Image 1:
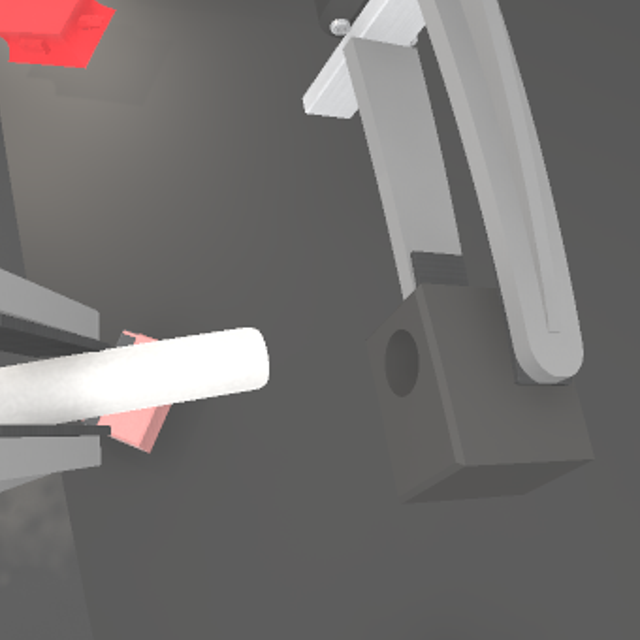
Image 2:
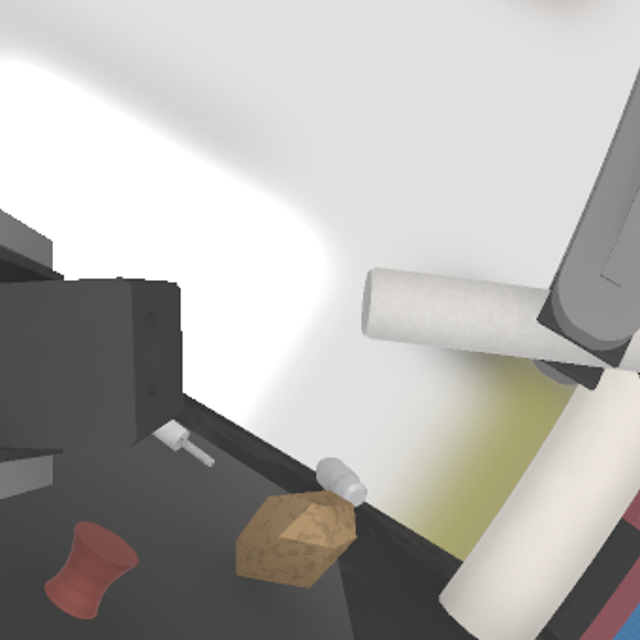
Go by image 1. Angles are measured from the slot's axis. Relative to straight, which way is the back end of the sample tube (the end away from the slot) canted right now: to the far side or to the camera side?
Far side

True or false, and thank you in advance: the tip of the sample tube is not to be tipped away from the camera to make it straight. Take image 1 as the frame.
False

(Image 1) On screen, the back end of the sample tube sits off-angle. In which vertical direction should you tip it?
Up

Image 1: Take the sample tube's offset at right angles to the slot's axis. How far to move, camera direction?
6.8 mm away from the camera.

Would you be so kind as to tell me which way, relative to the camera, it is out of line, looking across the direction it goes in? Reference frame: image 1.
Toward the camera

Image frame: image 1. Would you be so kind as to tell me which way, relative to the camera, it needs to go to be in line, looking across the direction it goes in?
Away from the camera

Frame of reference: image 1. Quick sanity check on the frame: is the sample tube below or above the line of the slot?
Above
